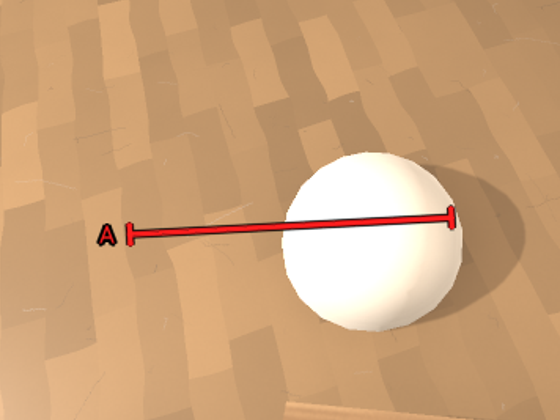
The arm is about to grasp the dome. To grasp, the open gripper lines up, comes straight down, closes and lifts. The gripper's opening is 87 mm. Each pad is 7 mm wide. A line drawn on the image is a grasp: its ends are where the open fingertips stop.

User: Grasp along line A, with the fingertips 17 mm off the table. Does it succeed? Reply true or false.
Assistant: false
